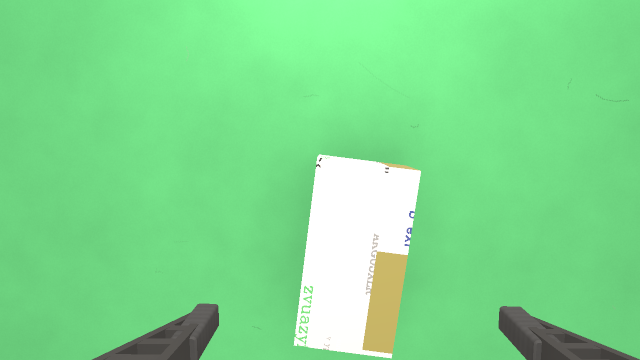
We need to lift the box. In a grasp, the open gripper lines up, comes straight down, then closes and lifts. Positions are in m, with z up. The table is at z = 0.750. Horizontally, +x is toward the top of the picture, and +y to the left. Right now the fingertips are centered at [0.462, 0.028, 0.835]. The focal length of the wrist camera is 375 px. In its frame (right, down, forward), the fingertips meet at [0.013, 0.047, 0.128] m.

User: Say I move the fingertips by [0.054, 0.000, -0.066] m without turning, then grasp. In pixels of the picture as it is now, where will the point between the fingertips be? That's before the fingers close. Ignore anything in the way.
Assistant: [348, 151]

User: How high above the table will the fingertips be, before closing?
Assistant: 0.019 m

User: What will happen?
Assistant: It slips out as the fingers close.
